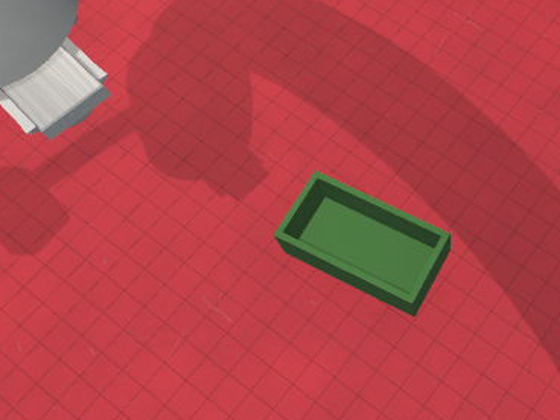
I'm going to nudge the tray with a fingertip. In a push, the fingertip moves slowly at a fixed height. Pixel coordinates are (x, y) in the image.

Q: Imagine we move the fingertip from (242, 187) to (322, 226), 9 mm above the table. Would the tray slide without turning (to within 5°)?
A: Yes.
